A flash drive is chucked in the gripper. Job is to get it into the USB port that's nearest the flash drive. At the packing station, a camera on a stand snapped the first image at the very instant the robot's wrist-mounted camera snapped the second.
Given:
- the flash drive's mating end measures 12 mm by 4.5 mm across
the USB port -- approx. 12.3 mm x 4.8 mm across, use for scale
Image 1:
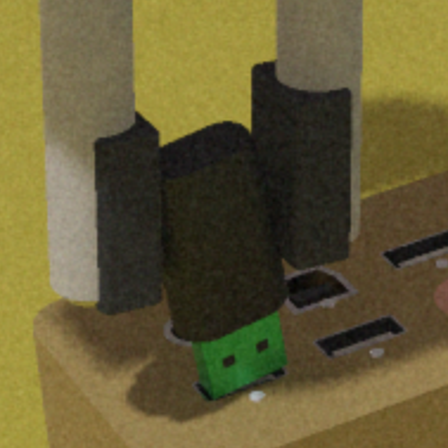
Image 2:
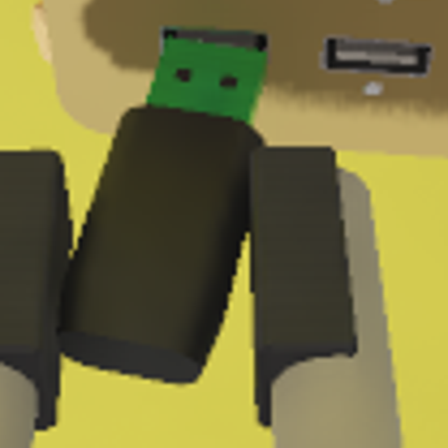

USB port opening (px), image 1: [240, 379]
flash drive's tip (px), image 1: [244, 374]
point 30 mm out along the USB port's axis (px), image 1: [224, 200]
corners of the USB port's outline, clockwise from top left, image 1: [194, 384], [271, 357], [286, 373], [208, 401]
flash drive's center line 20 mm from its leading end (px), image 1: [222, 268]
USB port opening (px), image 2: [214, 46]
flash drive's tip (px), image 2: [217, 55]
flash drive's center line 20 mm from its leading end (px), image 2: [176, 190]
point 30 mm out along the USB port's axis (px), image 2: [186, 248]
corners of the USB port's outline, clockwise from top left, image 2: [162, 28], [266, 34], [265, 63], [163, 57]
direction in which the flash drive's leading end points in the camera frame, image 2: [0.22, -0.80, 0.56]
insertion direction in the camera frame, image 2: [0.09, -0.77, 0.63]
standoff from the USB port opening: 1 mm
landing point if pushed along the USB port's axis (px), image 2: [218, 49]
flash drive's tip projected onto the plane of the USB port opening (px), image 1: [245, 380]
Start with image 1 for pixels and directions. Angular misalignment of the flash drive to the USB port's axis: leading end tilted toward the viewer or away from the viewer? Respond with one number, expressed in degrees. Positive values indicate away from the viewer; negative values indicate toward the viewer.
7
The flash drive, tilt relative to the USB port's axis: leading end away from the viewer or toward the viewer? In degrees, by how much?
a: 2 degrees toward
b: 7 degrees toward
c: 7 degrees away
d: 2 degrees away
c
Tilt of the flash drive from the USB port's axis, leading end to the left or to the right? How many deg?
5 degrees right
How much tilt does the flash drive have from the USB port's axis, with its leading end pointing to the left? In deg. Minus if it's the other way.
-5
